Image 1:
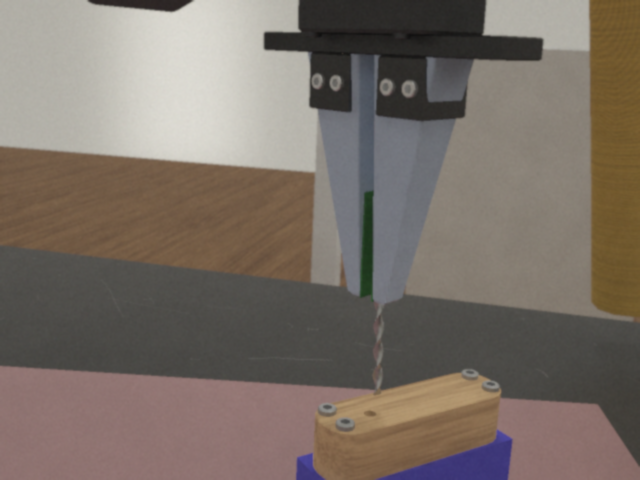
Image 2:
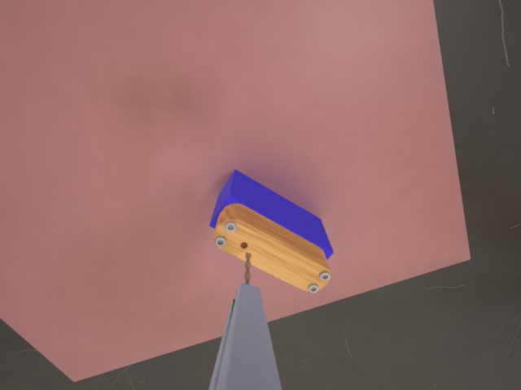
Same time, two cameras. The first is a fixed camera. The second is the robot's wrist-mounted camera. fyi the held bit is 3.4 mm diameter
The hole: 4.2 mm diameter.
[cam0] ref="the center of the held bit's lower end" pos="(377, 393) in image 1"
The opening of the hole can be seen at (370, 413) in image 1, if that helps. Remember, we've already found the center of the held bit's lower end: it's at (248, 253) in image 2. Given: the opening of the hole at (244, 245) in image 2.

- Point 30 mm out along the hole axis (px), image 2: (240, 284)

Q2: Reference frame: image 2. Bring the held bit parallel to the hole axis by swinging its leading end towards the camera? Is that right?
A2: Yes

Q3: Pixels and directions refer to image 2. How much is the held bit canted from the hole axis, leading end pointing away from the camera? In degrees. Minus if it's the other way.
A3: 3
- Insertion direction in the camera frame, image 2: [0.00, -0.43, 0.90]
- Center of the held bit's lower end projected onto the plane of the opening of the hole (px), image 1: (376, 410)
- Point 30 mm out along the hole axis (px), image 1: (375, 328)
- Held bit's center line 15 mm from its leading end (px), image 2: (248, 271)
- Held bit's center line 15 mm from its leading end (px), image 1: (378, 351)
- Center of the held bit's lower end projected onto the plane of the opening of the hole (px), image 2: (249, 247)

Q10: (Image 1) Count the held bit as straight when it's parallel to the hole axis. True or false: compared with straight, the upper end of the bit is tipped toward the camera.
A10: False

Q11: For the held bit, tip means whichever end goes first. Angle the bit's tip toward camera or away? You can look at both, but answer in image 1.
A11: away
